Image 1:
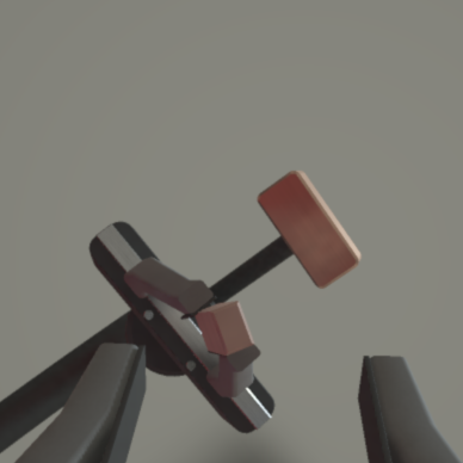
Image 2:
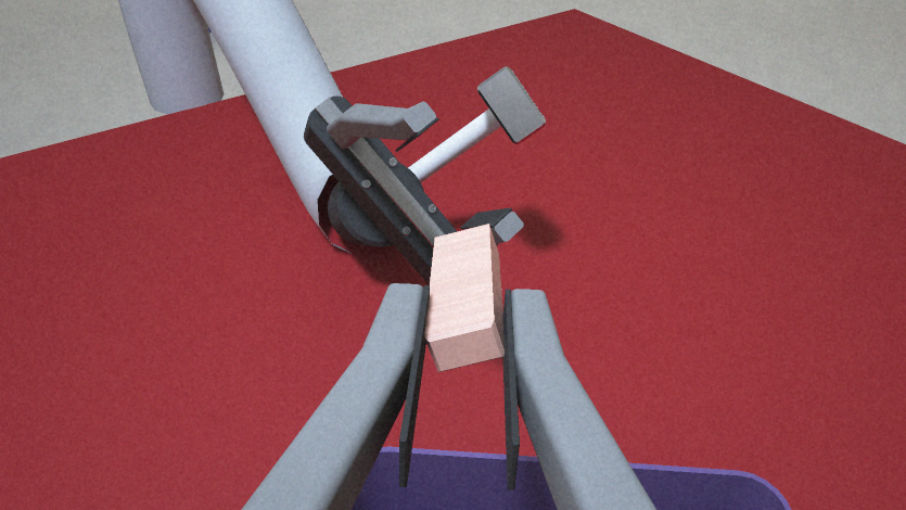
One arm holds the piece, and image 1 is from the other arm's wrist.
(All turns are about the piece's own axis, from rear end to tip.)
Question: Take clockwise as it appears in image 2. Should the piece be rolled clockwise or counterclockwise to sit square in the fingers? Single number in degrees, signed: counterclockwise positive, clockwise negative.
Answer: -19
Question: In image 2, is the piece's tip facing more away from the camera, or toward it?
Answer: Away
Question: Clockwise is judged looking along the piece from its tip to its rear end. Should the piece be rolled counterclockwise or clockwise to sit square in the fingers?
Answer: Counterclockwise
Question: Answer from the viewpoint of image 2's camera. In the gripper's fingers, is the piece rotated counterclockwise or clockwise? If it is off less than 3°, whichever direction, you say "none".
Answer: Counterclockwise
